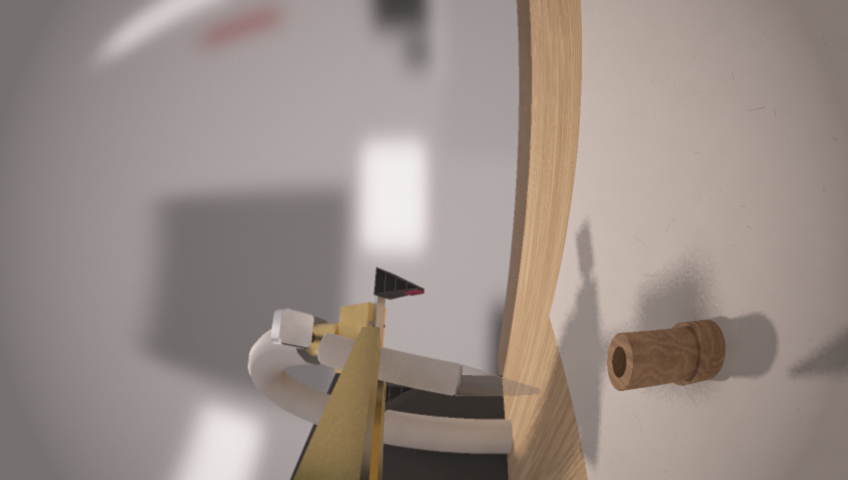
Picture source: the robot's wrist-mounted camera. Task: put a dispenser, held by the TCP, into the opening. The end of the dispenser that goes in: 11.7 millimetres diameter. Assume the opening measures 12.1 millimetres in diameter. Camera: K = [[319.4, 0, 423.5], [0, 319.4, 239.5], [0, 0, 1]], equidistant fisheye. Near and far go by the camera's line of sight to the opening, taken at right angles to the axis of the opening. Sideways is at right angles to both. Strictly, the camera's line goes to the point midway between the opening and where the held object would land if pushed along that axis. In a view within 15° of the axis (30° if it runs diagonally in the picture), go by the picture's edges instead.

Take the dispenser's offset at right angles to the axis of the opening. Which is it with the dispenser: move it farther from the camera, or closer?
Move it closer to the camera, 5.2 mm.
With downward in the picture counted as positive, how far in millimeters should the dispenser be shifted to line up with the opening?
-8.9 mm
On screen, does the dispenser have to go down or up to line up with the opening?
Up
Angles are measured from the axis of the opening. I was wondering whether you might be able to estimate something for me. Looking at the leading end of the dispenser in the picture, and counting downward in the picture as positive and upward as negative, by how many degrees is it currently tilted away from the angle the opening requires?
+8°
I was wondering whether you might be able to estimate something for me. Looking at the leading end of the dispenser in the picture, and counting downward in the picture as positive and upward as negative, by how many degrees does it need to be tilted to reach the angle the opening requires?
-8°
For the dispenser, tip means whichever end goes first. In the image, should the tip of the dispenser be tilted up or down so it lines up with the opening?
up
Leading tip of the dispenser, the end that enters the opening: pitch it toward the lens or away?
Toward the lens
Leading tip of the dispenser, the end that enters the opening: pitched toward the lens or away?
Away
